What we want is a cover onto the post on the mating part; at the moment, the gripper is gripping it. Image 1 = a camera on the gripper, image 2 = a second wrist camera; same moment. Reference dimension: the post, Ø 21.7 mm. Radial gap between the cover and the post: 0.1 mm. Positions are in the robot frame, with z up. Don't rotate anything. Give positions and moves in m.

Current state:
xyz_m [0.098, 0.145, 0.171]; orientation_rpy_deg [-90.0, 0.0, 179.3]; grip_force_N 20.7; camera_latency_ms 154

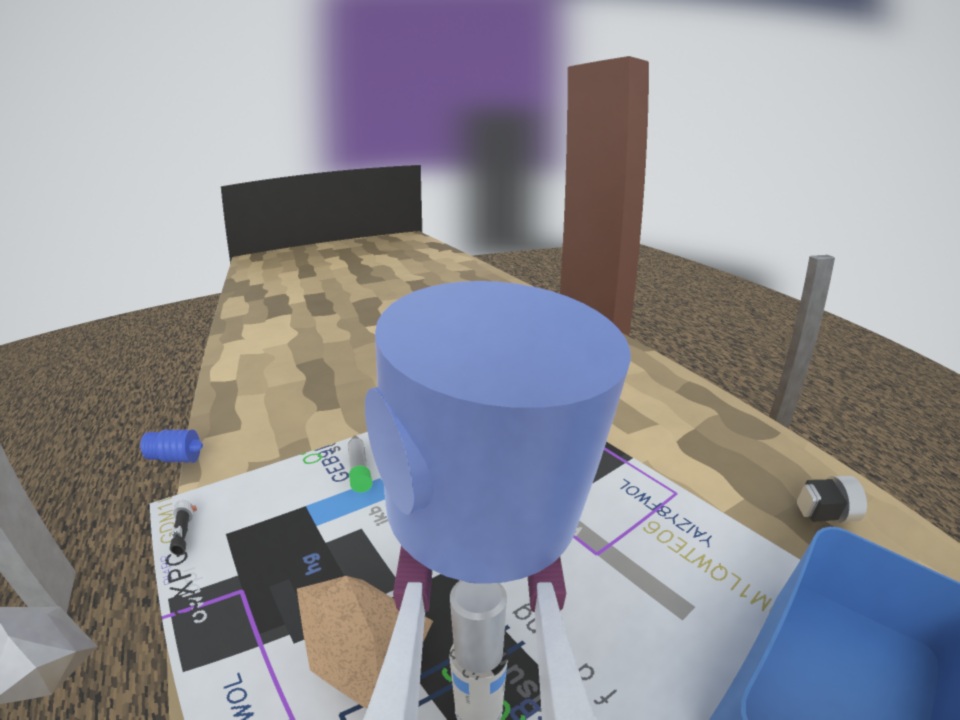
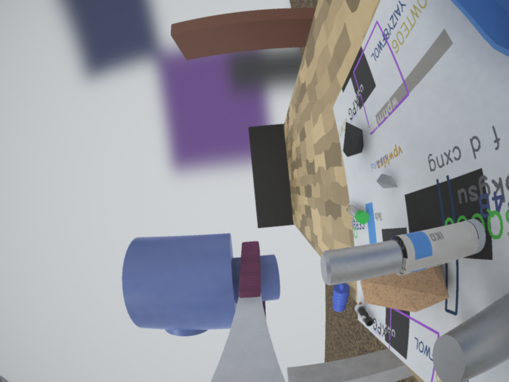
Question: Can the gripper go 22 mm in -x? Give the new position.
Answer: [0.076, 0.145, 0.171]
